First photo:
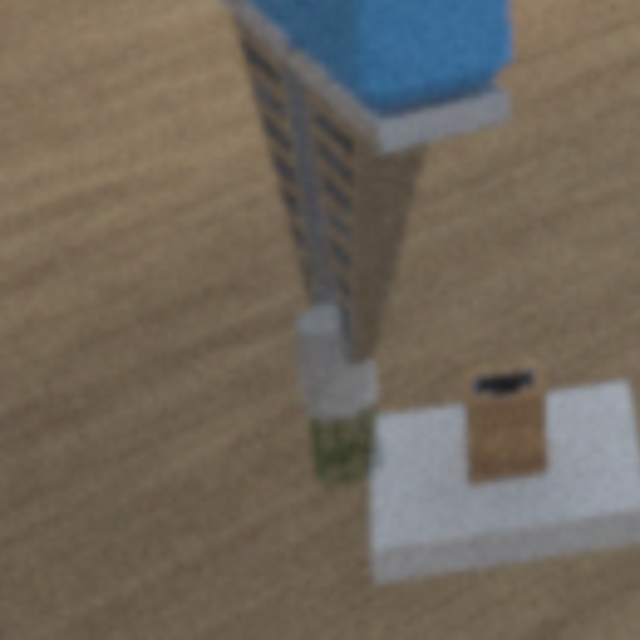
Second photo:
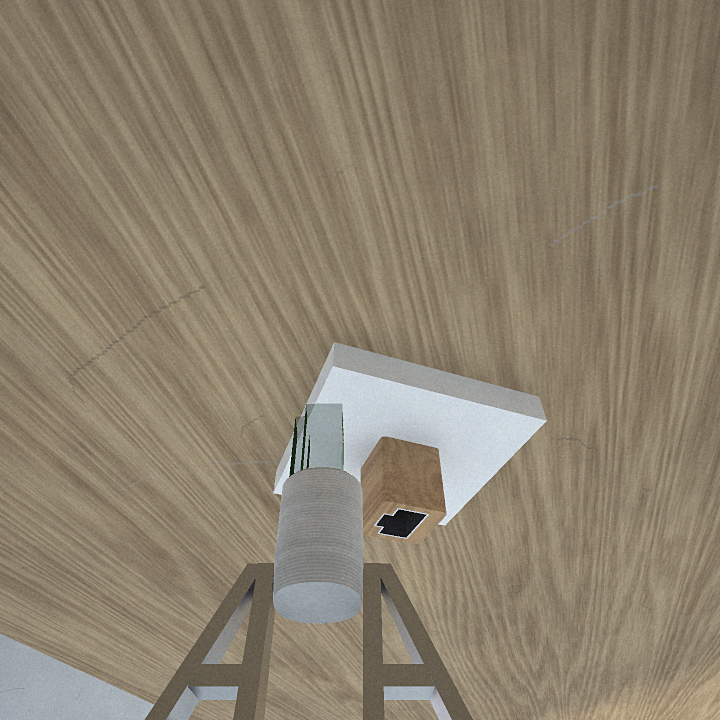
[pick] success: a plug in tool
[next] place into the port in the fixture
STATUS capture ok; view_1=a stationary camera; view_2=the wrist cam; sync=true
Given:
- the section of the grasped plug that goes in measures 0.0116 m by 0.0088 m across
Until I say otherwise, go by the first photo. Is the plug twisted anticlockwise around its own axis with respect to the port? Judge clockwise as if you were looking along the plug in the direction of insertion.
Yes
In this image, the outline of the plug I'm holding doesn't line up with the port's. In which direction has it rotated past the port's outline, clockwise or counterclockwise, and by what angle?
Counterclockwise, 20°.
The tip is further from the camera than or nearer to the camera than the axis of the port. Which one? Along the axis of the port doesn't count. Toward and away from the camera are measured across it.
Nearer
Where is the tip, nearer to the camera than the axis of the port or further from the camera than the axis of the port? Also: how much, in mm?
Nearer, 28.8 mm
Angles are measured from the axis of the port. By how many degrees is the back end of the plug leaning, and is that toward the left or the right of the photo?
3°, toward the left.
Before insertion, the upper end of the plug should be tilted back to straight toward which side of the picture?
Right
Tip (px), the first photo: (349, 471)
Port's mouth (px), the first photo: (503, 382)
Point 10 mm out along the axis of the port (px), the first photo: (501, 339)
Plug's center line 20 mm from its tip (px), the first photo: (338, 381)
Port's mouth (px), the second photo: (402, 523)
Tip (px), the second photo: (325, 424)
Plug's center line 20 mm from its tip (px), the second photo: (321, 517)
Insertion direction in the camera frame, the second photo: [0.00, -0.70, 0.71]
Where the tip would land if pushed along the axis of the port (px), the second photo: (325, 421)
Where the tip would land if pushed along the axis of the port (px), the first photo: (350, 473)
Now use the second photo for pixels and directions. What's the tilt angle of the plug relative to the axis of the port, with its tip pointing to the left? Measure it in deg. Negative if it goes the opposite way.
1
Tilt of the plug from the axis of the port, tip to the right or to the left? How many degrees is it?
Left, 1°
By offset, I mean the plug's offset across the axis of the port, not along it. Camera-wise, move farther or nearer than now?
Farther
